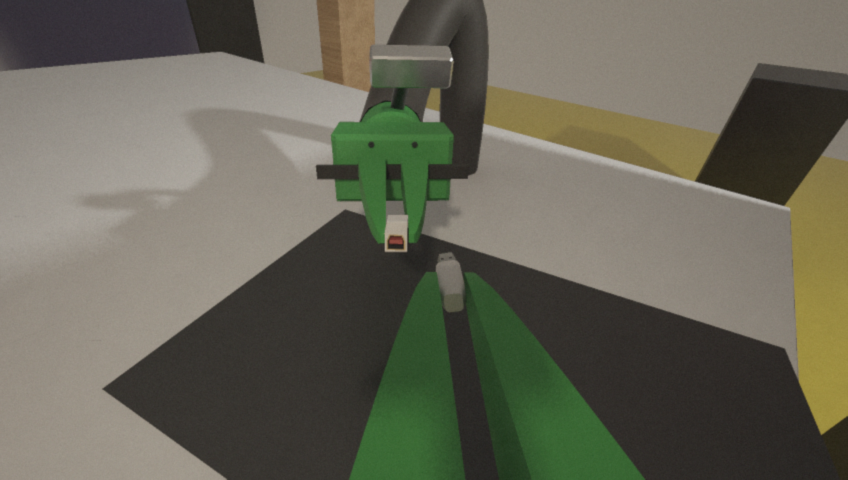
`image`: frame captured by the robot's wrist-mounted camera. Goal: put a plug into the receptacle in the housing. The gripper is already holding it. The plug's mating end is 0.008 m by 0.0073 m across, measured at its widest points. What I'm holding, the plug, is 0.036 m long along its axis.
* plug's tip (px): (446, 260)
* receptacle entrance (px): (395, 242)
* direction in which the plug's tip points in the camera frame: [0.01, -0.38, 0.92]
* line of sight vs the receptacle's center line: 28.1°
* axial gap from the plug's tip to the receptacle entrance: 20 mm
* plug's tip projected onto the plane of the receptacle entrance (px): (443, 239)
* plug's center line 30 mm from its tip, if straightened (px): (452, 300)
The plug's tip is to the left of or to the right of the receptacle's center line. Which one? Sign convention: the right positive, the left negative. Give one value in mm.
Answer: 24
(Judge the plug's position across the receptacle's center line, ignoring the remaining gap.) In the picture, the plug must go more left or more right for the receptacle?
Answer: More left
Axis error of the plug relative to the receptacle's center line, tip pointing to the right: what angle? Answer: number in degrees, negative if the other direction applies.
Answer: 0.0
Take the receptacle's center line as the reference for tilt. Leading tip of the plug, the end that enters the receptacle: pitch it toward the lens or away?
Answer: Toward the lens
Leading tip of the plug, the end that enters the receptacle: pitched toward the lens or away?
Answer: Away
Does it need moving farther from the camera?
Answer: Yes.
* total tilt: 5.4°
